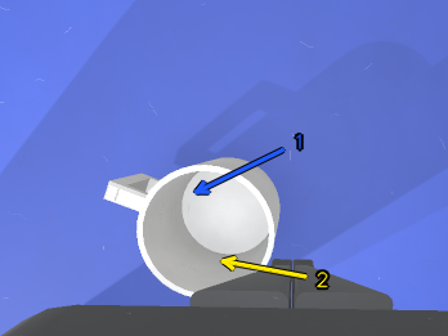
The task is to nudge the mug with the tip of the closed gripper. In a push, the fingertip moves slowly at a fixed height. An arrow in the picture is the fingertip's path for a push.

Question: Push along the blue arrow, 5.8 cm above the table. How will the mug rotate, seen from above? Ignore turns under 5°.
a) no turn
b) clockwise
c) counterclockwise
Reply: c
